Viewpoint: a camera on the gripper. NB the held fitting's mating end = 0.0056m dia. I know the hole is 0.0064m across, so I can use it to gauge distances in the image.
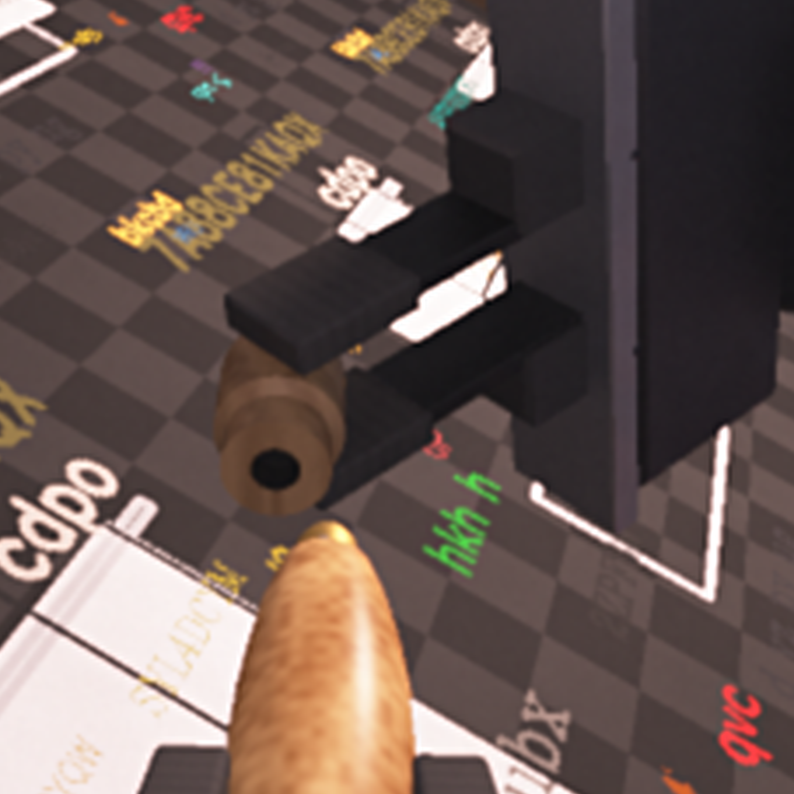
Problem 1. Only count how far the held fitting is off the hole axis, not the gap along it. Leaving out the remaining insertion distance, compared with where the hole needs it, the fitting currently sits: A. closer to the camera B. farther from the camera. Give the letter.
A
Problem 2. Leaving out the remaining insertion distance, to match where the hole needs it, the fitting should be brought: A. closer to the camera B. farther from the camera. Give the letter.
B
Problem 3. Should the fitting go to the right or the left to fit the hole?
It should go to the left.
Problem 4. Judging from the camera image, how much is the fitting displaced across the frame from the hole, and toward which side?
5.8 mm toward the right
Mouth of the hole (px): [275, 469]
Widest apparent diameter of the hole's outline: 51 px
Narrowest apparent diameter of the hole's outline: 42 px
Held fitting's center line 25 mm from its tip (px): [321, 735]
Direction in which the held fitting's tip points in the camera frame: [0.03, -0.46, 0.89]
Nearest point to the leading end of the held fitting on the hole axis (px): [253, 749]
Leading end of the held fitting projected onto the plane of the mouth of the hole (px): [333, 288]
